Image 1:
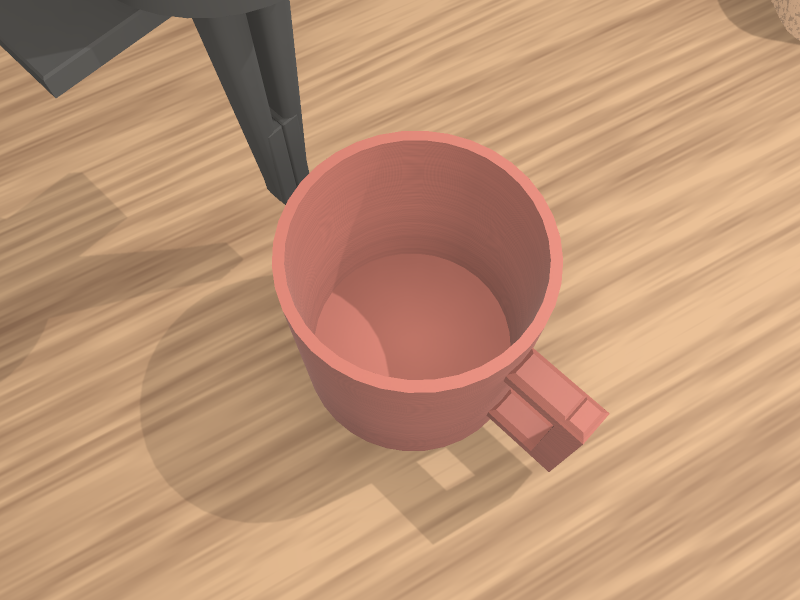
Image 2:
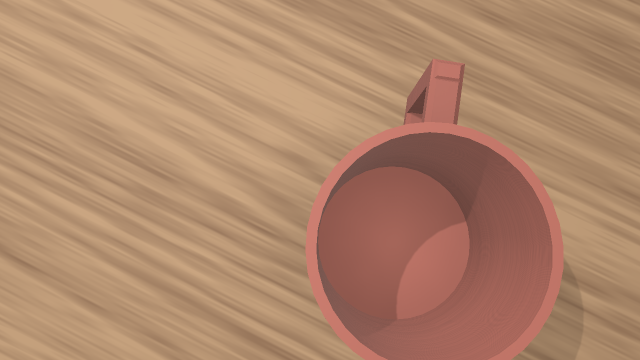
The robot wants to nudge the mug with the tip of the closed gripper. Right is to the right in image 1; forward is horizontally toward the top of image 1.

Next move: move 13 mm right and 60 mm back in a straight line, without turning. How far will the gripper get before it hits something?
About 19 mm
